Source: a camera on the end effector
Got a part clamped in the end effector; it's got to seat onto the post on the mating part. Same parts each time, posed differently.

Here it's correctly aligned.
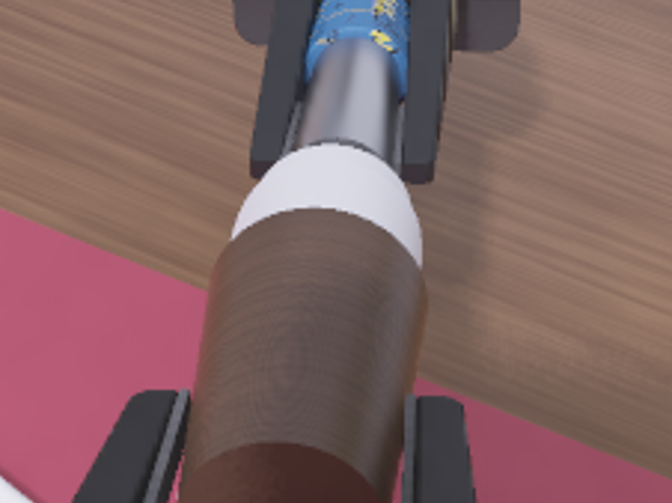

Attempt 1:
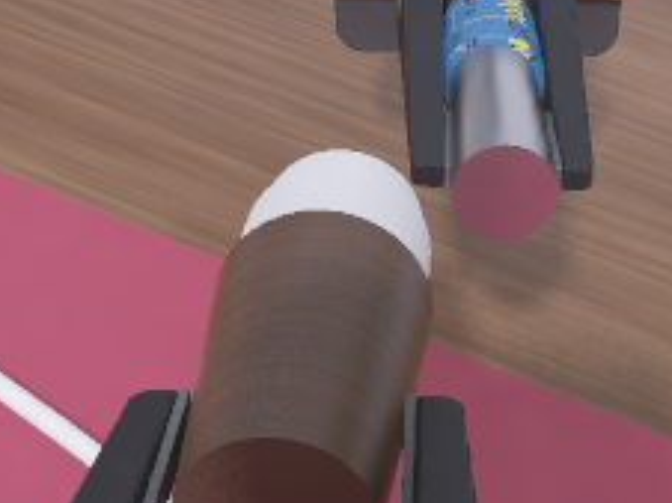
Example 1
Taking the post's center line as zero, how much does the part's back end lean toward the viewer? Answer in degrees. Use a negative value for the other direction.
+1
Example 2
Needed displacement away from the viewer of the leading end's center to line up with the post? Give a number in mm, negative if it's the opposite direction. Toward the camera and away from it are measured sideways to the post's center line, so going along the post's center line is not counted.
+0.9
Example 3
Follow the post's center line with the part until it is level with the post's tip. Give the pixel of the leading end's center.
(348, 185)
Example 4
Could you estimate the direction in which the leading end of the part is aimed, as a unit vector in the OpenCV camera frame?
[0.04, -0.36, 0.93]
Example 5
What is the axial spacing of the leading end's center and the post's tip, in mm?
12.5

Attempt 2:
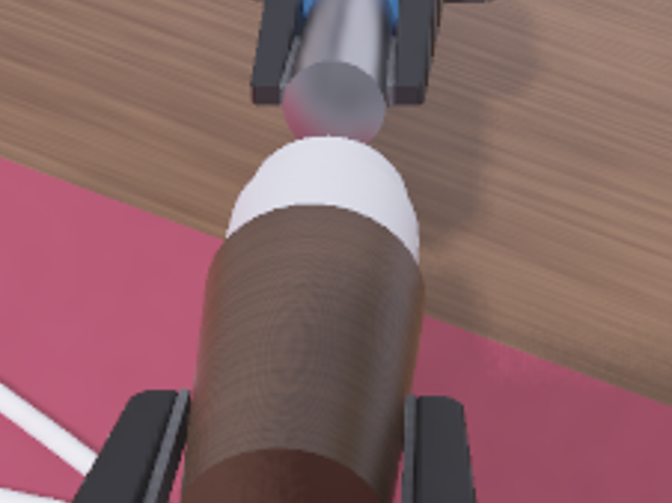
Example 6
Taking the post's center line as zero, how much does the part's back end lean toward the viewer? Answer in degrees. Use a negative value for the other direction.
-1
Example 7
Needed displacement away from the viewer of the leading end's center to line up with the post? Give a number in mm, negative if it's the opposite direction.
-4.7
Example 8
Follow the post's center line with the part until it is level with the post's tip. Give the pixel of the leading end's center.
(340, 133)
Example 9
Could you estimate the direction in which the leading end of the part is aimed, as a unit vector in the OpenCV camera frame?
[-0.01, -0.41, 0.91]
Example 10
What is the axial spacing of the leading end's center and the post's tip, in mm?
26.7

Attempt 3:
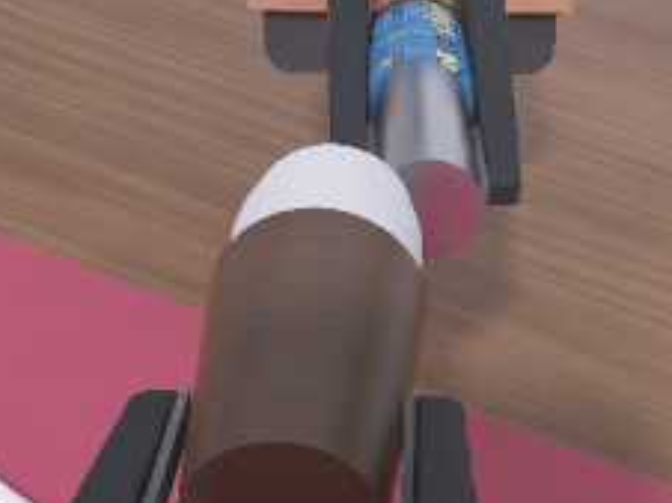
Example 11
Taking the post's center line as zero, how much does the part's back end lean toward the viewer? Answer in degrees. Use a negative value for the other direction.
-2
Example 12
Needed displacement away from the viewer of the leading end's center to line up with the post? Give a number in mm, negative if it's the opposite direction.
+0.3
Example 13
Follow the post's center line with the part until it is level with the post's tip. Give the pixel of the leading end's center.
(333, 208)
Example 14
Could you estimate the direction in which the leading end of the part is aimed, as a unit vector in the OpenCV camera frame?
[0.00, -0.38, 0.92]
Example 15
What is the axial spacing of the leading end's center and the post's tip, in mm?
2.6

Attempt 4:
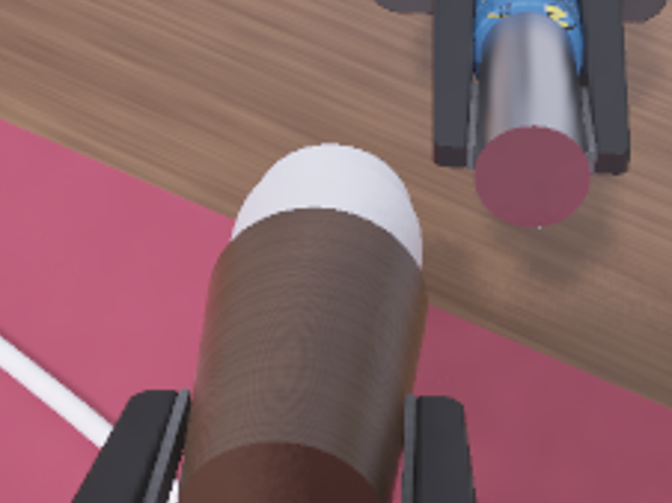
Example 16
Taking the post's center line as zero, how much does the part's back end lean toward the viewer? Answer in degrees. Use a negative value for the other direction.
+3
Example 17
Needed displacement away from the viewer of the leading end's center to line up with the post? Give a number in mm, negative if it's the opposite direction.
-10.3
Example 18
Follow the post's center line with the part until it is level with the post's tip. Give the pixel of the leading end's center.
(333, 212)
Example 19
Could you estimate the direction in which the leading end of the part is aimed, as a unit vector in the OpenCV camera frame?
[0.00, -0.38, 0.92]
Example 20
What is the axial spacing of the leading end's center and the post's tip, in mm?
0.9

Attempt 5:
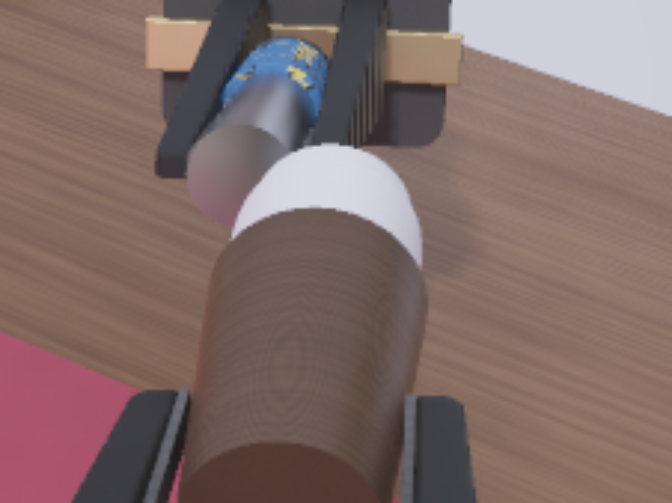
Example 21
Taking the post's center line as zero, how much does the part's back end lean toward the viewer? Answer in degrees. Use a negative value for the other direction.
-11
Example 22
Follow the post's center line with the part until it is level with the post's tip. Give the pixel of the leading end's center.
(336, 195)
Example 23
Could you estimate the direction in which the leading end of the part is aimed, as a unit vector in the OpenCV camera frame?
[0.00, -0.38, 0.92]
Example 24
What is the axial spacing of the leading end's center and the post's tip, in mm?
11.4
